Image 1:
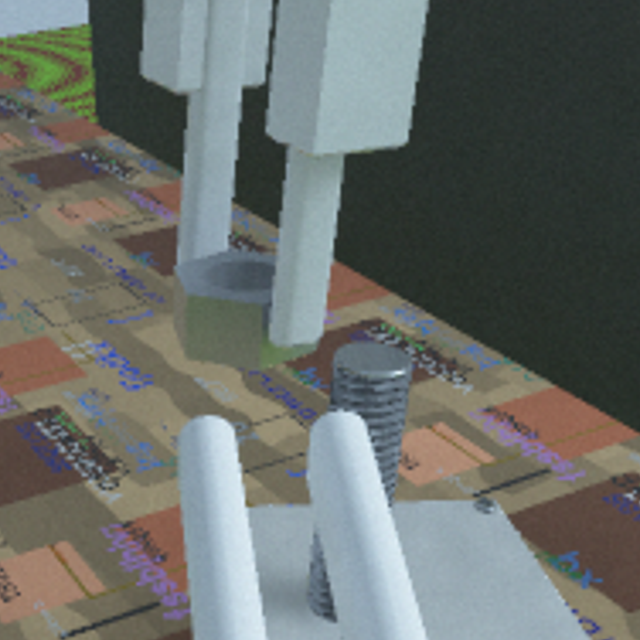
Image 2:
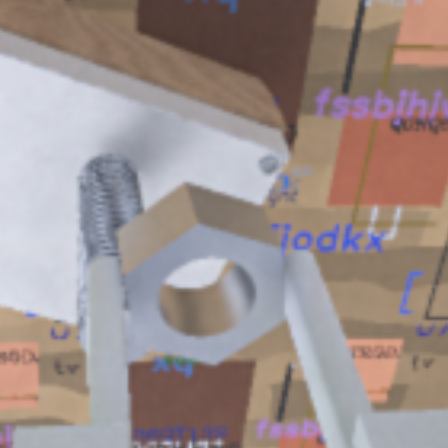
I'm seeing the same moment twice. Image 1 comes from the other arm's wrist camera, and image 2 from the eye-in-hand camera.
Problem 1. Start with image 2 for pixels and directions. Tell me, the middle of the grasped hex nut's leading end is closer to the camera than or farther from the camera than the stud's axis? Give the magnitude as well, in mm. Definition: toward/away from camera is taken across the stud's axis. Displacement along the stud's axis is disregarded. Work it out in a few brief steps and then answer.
Image 2: leading end at (193, 252), stud at (118, 337)
Image 1: leading end at (244, 340), stud at (373, 357)
Let g be the gap along the axis, d the offset away from image 2's camera, and s the offset to the right in image 2
s ≈ 19.8 mm
In image 2 it looks -17.7 mm out along the axis: 0.68 g + 0.73 d - 0.05 s = -17.7
In image 1 it looks -31.7 mm across the axis (right is positive): 0.67 d - 0.74 s = -31.7
Solving: g = 2.7 mm, d = -25.4 mm
=> Closer, 25.4 mm
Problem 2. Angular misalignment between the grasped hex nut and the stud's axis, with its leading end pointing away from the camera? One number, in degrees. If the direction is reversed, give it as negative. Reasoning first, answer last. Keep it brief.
If it were straight, the grasped hex nut would be seen about 37° from end-on
It's seen about 36° from end-on
Its rear end leans 37 - 36 = 1° closer to the camera, so its leading end points farther from the camera
=> 1
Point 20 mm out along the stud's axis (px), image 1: (383, 281)
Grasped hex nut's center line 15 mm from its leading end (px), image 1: (245, 283)
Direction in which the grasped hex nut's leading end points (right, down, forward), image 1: [0.01, 0.91, 0.42]
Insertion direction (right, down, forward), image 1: [-0.04, 0.90, 0.43]
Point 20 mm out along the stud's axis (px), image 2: (122, 399)
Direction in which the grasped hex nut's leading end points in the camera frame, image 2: [-0.09, -0.53, 0.84]
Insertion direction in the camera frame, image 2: [-0.05, -0.57, 0.82]
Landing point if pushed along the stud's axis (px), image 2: (192, 244)
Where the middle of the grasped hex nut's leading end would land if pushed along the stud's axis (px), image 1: (243, 350)
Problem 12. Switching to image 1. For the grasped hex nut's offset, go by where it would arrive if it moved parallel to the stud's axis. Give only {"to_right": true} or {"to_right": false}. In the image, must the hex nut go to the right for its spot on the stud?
{"to_right": true}
